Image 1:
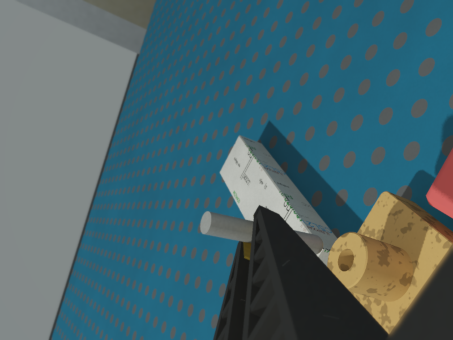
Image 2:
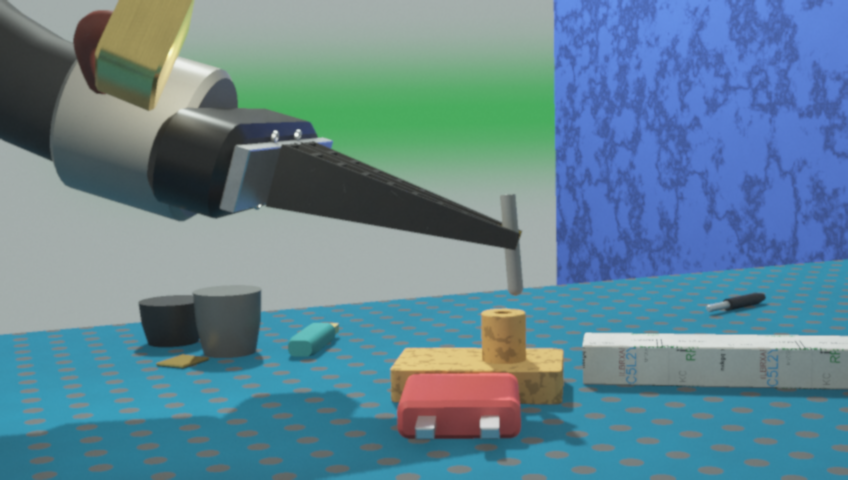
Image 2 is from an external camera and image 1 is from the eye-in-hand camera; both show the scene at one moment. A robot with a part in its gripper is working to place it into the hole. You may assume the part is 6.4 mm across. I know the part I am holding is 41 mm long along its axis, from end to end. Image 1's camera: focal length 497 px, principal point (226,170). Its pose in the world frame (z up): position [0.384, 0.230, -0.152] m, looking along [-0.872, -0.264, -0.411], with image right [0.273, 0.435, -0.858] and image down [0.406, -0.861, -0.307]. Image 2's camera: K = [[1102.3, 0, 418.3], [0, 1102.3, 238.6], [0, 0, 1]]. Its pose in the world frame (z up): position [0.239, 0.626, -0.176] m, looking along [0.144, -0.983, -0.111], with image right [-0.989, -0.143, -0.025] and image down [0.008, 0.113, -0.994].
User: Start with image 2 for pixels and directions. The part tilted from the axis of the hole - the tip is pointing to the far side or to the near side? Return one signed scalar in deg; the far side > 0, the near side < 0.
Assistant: -3
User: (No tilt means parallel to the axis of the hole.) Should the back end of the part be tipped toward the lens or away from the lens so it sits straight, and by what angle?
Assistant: Toward the lens, 3°
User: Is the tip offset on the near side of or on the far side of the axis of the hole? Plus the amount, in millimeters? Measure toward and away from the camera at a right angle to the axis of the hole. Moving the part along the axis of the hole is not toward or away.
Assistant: 0 mm
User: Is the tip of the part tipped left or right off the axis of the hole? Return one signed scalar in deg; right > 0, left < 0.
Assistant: 4
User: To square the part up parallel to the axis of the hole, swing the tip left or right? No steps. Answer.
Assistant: Left
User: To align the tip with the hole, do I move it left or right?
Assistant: Left
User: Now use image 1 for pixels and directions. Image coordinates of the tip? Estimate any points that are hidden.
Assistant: (320,246)
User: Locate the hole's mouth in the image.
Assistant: (345,259)
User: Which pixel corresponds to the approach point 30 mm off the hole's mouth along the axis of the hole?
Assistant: (266,235)
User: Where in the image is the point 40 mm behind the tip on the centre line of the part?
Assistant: (210,223)
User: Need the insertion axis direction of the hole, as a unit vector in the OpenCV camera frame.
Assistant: [0.86, 0.31, 0.41]
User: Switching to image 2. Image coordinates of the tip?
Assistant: (516,295)
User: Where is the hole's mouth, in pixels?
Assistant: (503,312)
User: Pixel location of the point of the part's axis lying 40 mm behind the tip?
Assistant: (508,198)
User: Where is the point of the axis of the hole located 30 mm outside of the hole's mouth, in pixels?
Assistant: (502,239)
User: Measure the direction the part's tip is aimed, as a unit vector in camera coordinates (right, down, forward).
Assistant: [0.09, 1.00, 0.05]
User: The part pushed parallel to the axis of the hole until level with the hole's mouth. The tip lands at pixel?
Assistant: (516,312)
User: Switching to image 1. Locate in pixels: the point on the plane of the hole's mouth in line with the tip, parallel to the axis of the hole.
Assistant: (337,251)
